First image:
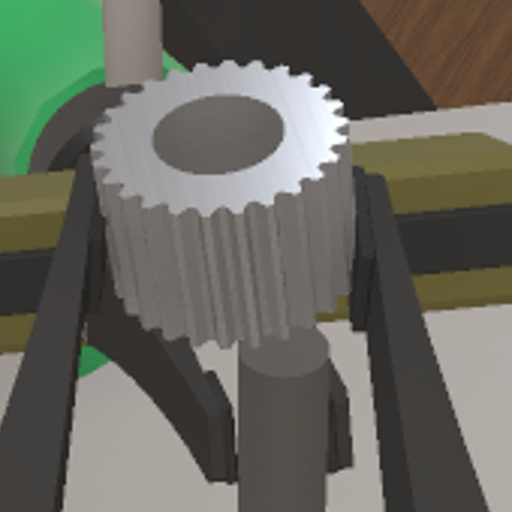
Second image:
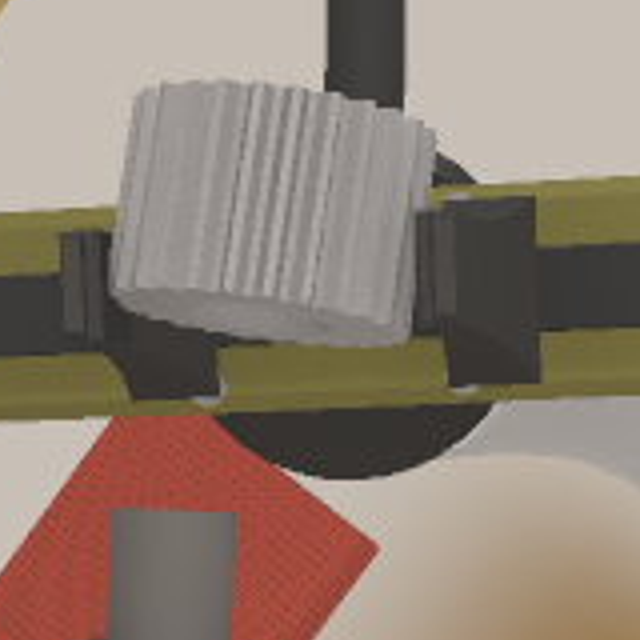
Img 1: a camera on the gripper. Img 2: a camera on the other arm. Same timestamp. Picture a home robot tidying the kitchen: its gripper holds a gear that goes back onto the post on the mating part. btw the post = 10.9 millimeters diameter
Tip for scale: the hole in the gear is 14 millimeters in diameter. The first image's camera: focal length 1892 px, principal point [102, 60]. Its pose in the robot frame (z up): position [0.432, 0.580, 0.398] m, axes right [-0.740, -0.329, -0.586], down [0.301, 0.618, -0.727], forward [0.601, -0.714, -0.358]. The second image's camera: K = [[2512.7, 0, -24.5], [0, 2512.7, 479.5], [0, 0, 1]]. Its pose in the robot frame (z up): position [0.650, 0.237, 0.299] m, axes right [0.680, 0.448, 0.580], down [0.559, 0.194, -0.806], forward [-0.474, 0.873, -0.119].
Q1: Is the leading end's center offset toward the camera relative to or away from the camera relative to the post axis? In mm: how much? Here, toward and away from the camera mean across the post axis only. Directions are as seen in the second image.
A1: Away, 6.7 mm

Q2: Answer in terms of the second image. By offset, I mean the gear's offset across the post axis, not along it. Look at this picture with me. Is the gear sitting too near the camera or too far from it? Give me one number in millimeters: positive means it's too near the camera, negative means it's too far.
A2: -6.7 mm

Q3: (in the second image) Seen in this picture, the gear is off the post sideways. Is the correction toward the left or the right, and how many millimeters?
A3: Toward the left, 6.3 mm

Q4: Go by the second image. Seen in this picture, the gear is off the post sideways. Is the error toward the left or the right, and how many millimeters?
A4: Toward the right, 6.3 mm

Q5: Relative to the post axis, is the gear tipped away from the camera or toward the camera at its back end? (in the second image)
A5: Away

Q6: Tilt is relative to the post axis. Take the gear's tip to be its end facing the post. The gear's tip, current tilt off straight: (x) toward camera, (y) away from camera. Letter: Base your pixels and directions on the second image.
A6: x

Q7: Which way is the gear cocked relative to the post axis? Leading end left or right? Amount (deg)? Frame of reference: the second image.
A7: Left, 6°

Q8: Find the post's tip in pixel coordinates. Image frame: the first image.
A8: [283, 347]

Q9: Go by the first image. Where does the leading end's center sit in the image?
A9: [235, 264]

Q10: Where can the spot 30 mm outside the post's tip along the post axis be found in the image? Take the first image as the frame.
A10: [286, 131]

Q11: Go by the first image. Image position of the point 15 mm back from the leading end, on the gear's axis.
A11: [221, 156]

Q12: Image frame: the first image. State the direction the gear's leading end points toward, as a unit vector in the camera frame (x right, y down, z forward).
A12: [0.14, 0.82, 0.55]

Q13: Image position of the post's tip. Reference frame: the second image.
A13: [173, 510]

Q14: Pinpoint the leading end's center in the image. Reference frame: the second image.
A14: [254, 318]

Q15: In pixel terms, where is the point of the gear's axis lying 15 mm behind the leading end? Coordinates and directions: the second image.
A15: [279, 152]

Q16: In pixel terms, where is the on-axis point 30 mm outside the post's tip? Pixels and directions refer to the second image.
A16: [189, 162]

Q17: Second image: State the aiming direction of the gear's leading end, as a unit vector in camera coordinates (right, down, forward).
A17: [-0.16, 0.99, -0.06]

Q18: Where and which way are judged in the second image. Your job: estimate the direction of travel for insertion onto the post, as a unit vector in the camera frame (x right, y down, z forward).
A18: [-0.04, 1.00, 0.00]

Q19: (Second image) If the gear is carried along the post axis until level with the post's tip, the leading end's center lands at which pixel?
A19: [246, 513]

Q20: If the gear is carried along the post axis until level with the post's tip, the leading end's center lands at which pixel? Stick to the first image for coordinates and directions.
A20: [236, 387]

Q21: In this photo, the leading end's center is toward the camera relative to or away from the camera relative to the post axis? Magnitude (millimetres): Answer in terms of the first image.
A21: Toward, 7.4 mm

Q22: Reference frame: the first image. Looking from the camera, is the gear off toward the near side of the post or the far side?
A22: Near side
